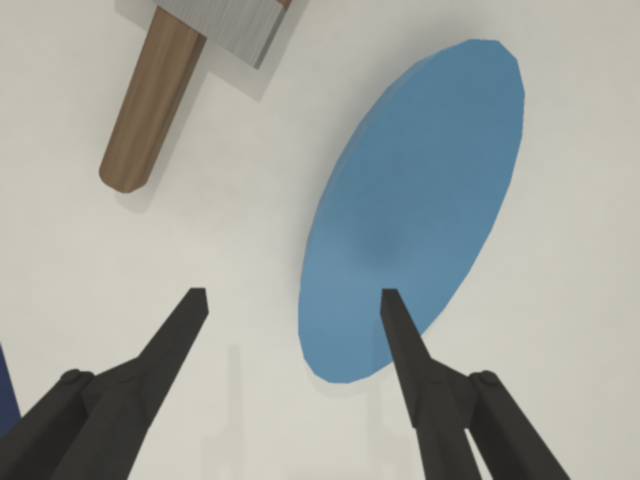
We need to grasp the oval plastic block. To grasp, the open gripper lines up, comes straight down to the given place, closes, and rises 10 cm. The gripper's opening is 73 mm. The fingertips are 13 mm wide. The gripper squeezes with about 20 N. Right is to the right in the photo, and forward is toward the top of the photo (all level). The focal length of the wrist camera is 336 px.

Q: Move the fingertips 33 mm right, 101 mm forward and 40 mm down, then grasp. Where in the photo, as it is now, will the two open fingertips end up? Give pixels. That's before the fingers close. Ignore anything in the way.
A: (283, 39) and (460, 40)

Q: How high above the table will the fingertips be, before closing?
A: 13 mm

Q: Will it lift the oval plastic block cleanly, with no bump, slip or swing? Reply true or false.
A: false
